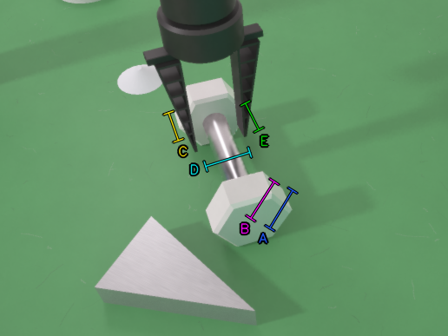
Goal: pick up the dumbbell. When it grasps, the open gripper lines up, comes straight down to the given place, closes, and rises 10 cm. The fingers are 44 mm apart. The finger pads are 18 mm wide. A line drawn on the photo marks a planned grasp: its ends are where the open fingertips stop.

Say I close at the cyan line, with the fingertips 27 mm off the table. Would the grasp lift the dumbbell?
Yes
